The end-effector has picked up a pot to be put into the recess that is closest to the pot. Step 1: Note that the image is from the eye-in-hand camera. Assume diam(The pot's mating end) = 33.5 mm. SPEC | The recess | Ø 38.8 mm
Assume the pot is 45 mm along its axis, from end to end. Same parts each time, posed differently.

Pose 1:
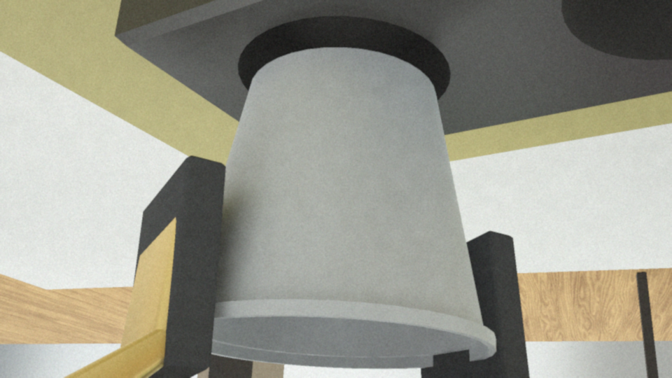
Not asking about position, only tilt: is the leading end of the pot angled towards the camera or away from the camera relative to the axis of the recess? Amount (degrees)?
0°
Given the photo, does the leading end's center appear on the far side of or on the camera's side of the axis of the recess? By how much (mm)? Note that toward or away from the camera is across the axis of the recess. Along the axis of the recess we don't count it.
0.0 mm
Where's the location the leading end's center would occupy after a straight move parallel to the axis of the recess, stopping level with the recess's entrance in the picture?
[343, 78]

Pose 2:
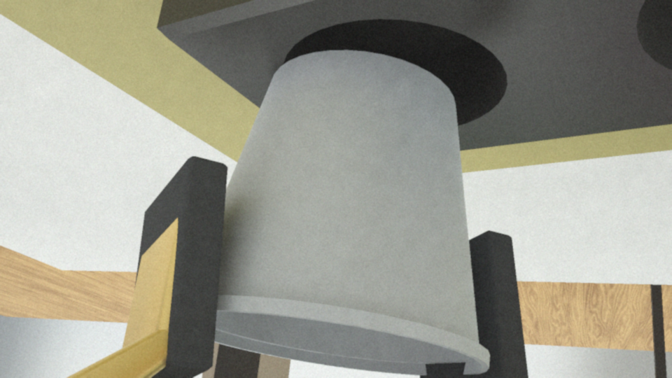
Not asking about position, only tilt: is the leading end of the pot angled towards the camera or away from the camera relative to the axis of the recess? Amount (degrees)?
0°
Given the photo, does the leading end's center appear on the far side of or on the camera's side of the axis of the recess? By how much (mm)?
far side, 5.5 mm
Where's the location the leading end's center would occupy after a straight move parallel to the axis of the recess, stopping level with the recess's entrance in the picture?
[362, 96]
